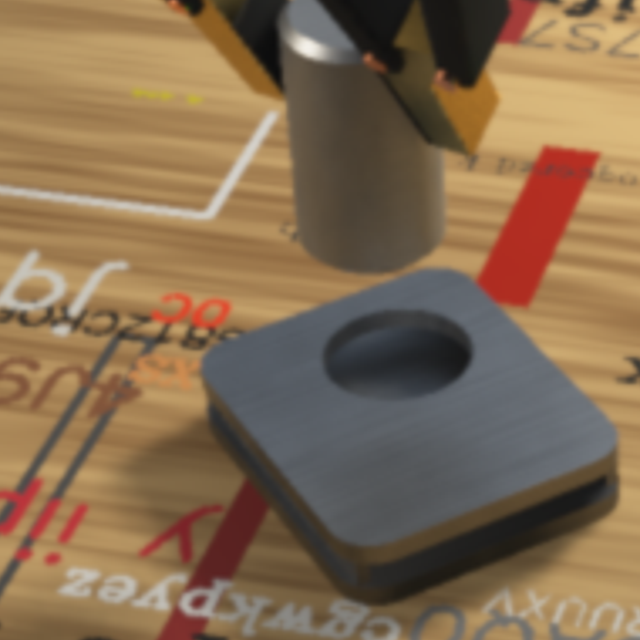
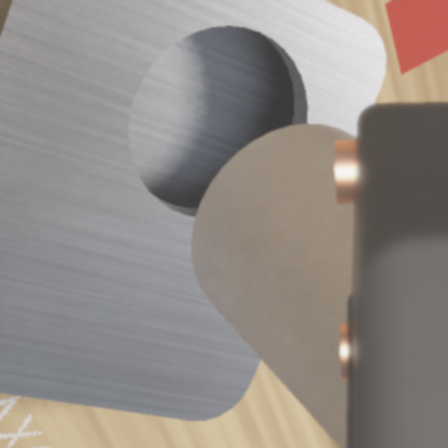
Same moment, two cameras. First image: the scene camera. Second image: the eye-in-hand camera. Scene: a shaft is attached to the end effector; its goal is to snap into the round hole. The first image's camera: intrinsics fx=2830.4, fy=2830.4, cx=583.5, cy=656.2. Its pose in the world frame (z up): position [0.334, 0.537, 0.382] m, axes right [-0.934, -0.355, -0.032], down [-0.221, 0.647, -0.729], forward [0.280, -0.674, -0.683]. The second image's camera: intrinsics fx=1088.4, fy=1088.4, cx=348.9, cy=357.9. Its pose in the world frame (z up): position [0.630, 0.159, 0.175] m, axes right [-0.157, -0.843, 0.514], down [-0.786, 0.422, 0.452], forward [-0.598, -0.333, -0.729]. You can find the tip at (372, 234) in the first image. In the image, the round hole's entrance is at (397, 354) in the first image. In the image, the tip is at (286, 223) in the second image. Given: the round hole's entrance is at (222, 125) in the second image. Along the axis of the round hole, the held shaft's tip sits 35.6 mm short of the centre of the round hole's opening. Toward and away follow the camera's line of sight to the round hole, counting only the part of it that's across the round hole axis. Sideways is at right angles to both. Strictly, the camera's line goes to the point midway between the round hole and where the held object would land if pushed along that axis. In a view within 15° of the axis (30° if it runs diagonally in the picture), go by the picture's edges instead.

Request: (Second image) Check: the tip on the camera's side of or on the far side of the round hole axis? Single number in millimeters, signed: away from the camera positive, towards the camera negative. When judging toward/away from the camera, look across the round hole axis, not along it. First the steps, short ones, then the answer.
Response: The second image: tip at (286, 223), round hole at (222, 125)
The first image: tip at (372, 234), round hole at (397, 354)
Let g be the gap along the axis, d the offset away from the second image's camera, and s the offset downward in the second image
s ≈ 6.2 mm
In the second image it looks 14.7 mm out along the axis: 0.51 g + 0.86 d - 0.03 s = 14.7
In the first image it looks 24.5 mm out along the axis: 0.8 g + 0.1 d - 0.59 s = 24.5
Solving: g = 35.7 mm, d = -3.8 mm
Answer: -3.8
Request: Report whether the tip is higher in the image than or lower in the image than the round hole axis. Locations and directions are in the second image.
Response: lower
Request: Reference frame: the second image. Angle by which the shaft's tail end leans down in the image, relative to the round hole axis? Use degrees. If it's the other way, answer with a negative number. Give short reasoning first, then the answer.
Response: Tip at (286, 223)
10 mm back along its center line: (321, 254)
If it were straight, that would be at (322, 251)
The difference has a component of 3.4 px down in the image
At about 7.55 px/mm, that's 3.4 / 7.55 = 0.5 mm
Its tail end leans asin(0.5 / 10) = 3° that way, so its tip points up in the image
Answer: 3
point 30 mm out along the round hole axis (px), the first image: (386, 237)
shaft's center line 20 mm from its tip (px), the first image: (367, 153)
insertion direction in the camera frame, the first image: [0.03, 0.73, 0.68]
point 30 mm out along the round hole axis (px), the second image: (310, 187)
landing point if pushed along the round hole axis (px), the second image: (183, 144)
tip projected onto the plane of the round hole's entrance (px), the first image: (386, 374)
